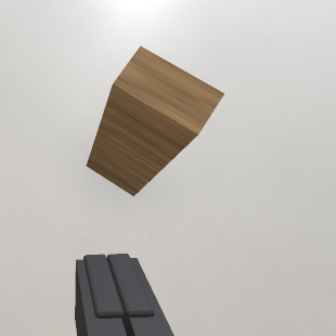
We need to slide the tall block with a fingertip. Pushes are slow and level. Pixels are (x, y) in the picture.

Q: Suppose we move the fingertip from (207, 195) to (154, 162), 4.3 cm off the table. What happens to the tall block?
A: It slides along with almost no turn.
